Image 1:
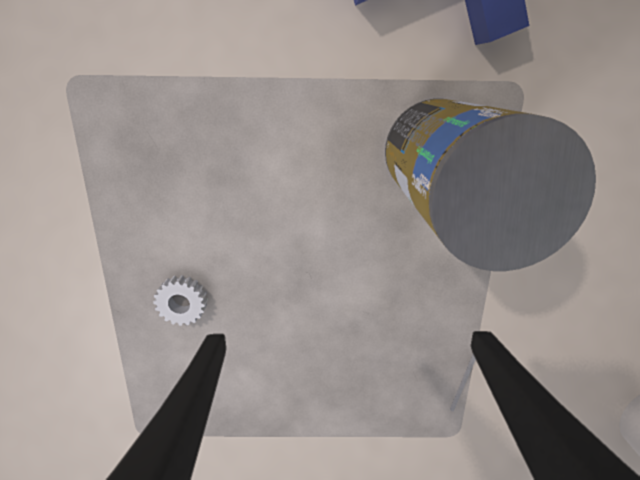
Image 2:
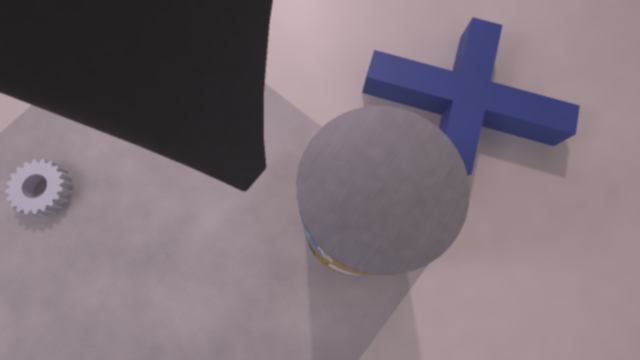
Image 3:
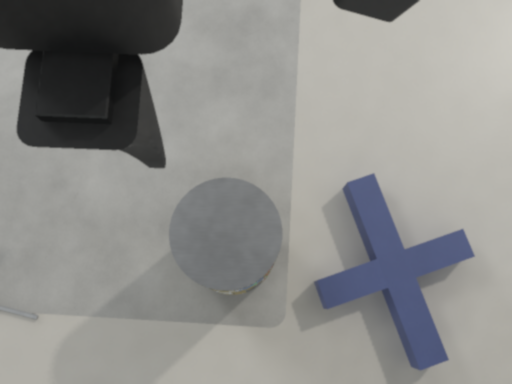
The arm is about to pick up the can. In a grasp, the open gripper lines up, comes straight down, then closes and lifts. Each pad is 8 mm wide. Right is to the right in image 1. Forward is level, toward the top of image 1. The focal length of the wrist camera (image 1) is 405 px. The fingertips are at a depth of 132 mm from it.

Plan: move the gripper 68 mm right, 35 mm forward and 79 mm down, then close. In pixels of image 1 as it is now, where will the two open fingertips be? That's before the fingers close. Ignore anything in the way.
(397, 178) and (565, 177)

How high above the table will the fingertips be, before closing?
92 mm

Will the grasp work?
Yes.

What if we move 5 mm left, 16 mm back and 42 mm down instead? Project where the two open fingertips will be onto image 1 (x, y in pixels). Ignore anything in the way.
(237, 314) and (420, 312)

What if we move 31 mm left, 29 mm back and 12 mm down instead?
(156, 386) and (367, 384)
